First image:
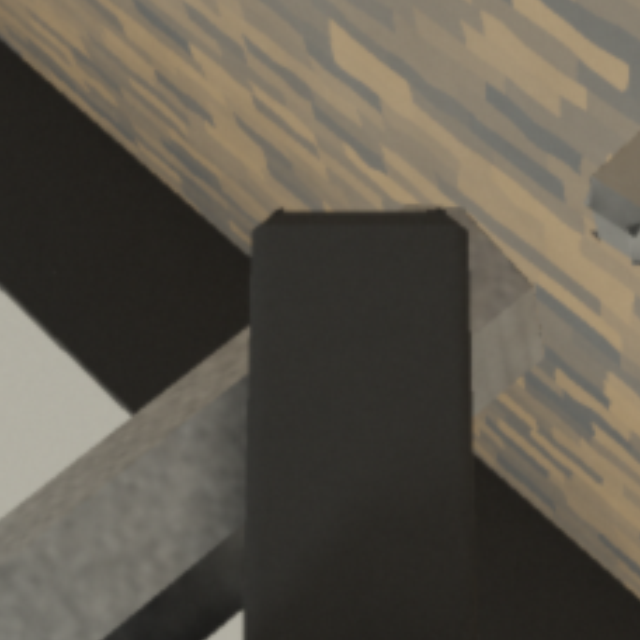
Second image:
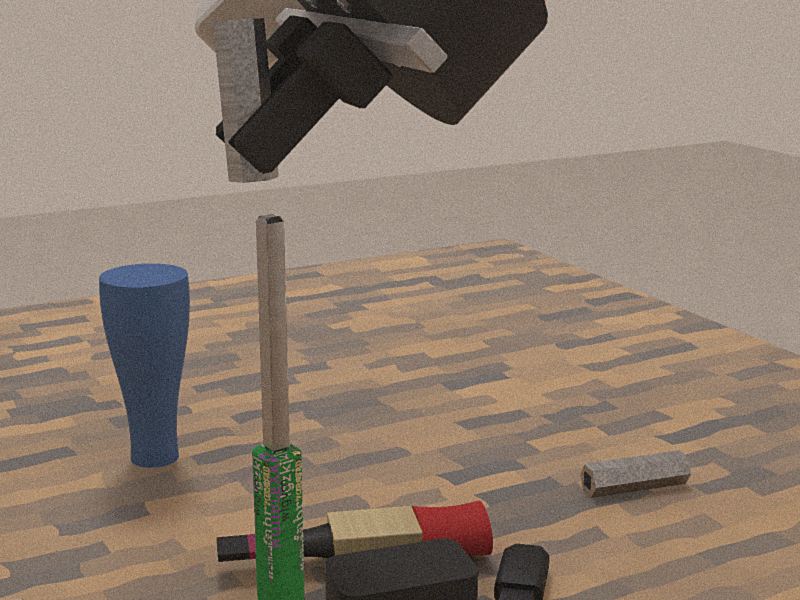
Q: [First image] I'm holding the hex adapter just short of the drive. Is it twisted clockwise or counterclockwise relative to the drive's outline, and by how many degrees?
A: Counterclockwise, 3.1 degrees.

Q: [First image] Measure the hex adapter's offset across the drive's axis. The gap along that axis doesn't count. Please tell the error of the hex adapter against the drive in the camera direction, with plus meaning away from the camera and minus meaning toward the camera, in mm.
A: -2.5 mm

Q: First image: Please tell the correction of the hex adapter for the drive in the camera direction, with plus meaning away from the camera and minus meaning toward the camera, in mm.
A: +2.5 mm

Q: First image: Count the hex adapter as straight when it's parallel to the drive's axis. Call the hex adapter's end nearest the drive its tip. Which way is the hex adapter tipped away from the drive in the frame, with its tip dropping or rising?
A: dropping

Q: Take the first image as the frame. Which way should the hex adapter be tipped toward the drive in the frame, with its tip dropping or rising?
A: rising

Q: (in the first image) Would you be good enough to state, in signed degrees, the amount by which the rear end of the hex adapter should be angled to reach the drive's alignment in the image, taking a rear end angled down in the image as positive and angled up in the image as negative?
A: +3.6°

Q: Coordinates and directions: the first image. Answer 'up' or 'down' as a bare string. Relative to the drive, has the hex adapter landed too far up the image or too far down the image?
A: up

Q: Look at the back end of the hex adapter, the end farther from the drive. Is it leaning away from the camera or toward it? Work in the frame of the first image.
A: Toward it

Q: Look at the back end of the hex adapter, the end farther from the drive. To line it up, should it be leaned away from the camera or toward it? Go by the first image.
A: Away

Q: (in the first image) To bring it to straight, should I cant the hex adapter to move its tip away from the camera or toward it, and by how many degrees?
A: Tip toward the camera, 5.2°
